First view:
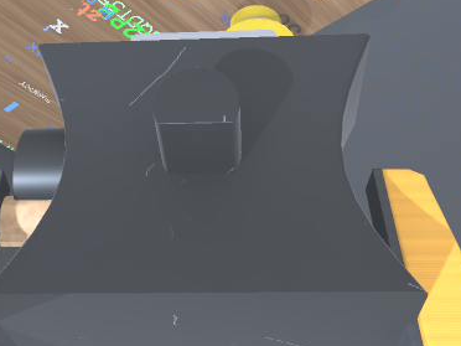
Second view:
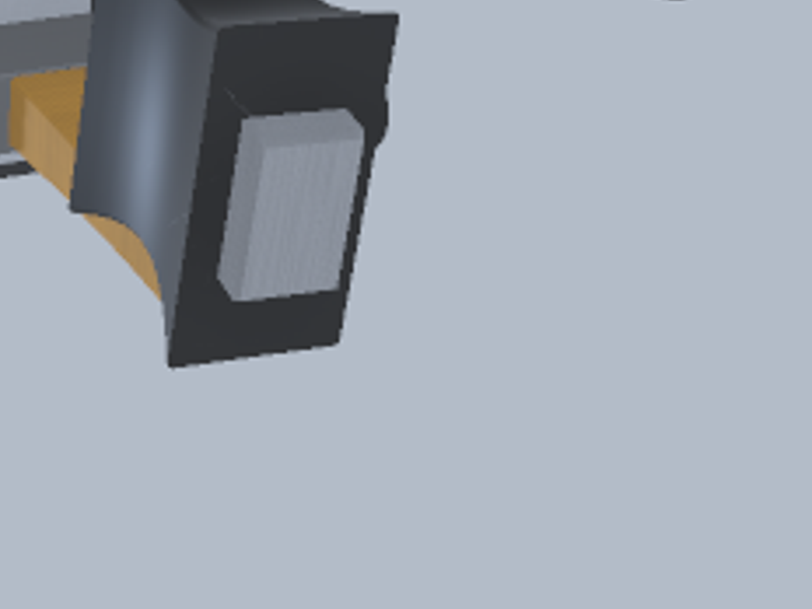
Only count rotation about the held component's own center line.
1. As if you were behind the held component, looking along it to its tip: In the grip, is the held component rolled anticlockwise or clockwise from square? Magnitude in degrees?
Anticlockwise, 4°
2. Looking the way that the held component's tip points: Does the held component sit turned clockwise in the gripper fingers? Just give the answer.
No
